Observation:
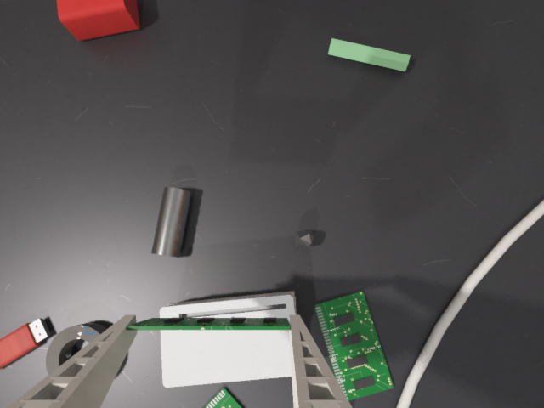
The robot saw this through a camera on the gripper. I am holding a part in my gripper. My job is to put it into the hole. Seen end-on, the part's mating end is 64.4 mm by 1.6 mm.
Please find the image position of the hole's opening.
(232, 311)

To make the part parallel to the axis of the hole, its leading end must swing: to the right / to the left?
Right

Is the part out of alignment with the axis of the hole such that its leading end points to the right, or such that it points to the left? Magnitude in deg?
Left, 4 deg

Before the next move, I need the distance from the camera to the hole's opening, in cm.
25.2 cm

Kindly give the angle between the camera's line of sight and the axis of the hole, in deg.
10 deg

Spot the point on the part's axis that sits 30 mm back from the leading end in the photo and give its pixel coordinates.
(210, 326)

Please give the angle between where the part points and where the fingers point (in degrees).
25 deg

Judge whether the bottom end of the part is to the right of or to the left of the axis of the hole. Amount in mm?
Right, 2.7 mm

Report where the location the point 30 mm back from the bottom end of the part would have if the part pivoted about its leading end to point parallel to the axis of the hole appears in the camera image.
(205, 327)

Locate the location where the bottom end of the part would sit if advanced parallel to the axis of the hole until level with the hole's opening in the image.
(236, 310)

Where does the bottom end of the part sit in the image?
(219, 319)

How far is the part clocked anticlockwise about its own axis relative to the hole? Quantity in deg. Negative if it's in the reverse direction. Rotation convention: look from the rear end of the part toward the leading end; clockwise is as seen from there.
-6

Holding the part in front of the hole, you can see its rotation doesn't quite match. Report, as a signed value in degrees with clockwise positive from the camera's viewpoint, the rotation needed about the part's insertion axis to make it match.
-6 degrees

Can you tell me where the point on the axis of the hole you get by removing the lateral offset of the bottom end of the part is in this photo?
(214, 320)

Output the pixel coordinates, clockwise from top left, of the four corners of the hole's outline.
(179, 314), (285, 303), (286, 308), (179, 318)
